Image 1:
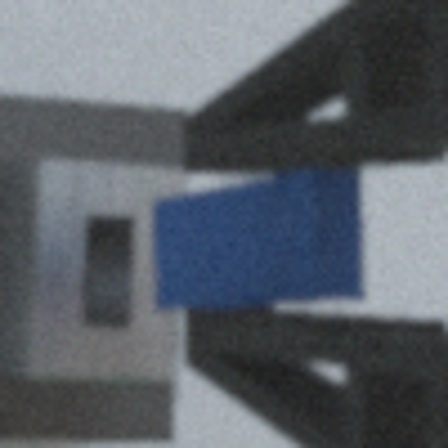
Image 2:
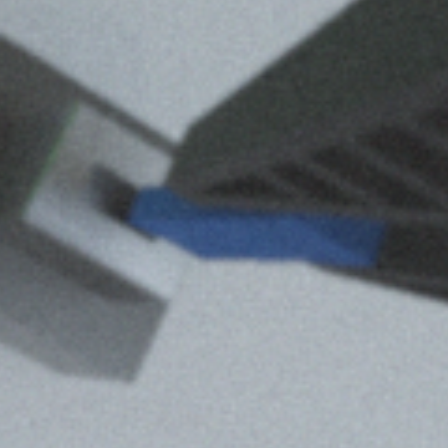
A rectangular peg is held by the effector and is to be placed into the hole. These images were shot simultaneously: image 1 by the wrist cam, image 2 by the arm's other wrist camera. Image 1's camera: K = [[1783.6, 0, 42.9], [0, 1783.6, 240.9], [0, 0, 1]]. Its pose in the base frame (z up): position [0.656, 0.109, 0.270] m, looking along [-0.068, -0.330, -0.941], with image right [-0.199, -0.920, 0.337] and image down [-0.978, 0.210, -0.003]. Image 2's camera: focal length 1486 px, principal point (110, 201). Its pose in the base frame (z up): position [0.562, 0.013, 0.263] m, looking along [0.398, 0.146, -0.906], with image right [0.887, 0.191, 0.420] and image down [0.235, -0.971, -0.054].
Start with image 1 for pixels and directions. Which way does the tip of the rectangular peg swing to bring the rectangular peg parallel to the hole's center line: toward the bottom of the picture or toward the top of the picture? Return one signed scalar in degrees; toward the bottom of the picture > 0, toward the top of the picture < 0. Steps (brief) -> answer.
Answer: Tip at (174, 255)
30 mm back along its center line: (319, 236)
If it were straight, that would be at (318, 256)
The difference has a component of 19.6 px toward the top of the picture
At about 11.75 px/mm, that's 19.6 / 11.75 = 1.7 mm
Its tail end leans asin(1.7 / 30) = 3° that way, so its tip points toward the bottom of the picture
=> -3
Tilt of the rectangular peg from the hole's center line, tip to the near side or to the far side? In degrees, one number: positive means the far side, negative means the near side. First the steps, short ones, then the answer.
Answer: If it were straight, the rectangular peg would be seen about 24° from end-on
It's seen about 24° from end-on
Its tail end leans 24 - 24 = 0°
=> 0
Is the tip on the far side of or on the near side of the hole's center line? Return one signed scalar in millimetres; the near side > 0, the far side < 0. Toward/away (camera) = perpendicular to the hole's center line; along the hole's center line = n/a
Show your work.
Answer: Image 1: tip at (174, 255), hole at (108, 271)
Image 2: tip at (172, 223), hole at (125, 203)
Let g be the gap along the axis, d the offset away from image 1's camera, and s the offset downward in image 1
s ≈ -1.9 mm
In image 1 it looks 6.6 mm out along the axis: 0.37 g + 0.93 d + 0.01 s = 6.6
In image 2 it looks 5.3 mm out along the axis: 0.43 g - 0.5 d - 0.75 s = 5.3
Solving: g = 11.8 mm, d = 2.4 mm
=> -2.4
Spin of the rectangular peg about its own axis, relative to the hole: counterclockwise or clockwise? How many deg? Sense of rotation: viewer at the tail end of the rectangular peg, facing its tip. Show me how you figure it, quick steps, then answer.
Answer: Across its tip, its midline runs from (173, 199) to (175, 310)
Matched to the hole, that would run from (175, 200) to (173, 310)
So it's rolled about 3° counterclockwise
=> 3 degrees counterclockwise
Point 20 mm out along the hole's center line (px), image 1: (186, 274)
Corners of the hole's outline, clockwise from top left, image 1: (86, 213), (135, 216), (130, 328), (81, 327)
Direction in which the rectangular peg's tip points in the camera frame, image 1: [-0.34, 0.06, 0.94]
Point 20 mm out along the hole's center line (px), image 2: (200, 194)
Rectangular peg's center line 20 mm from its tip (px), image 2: (265, 221)
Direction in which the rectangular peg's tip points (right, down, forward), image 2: [-0.46, 0.02, 0.89]
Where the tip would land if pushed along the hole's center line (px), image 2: (130, 227)
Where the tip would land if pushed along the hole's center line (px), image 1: (130, 254)
